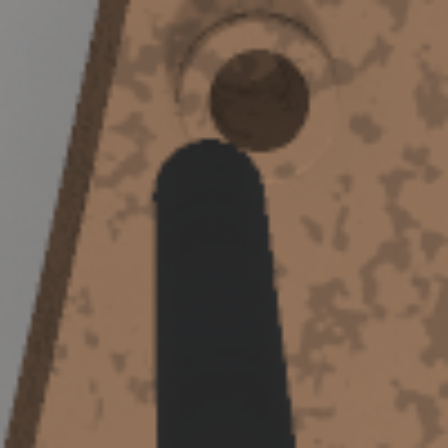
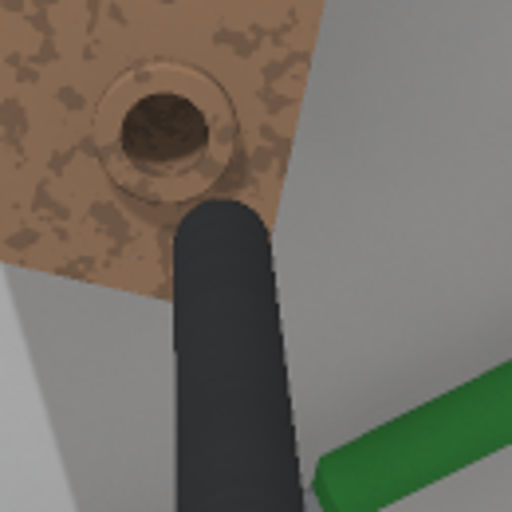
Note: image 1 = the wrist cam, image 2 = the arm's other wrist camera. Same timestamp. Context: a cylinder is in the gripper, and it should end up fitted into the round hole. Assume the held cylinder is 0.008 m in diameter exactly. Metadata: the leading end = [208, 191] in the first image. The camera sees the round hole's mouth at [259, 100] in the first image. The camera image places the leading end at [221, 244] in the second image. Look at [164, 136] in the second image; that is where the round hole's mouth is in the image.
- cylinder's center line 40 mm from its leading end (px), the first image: [224, 431]
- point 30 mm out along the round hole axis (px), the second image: [155, 270]
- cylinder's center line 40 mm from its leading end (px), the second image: [235, 445]
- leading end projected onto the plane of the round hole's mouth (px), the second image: [222, 133]
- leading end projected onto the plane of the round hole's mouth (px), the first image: [193, 105]
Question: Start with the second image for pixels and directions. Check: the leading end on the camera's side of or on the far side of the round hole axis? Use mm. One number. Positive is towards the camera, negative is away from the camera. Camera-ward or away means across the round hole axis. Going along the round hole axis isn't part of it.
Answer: 1
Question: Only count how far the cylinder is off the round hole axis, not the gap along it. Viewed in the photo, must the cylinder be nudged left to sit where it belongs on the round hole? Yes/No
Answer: Yes
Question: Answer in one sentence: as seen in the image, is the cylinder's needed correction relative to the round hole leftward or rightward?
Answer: Its needed correction is leftward.
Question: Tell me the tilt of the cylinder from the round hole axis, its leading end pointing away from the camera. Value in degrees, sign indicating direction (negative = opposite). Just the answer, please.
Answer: 4
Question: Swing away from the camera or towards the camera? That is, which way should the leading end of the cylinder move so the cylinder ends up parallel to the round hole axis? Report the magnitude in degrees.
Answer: towards, 4°
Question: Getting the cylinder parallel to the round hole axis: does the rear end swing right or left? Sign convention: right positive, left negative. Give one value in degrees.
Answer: -1
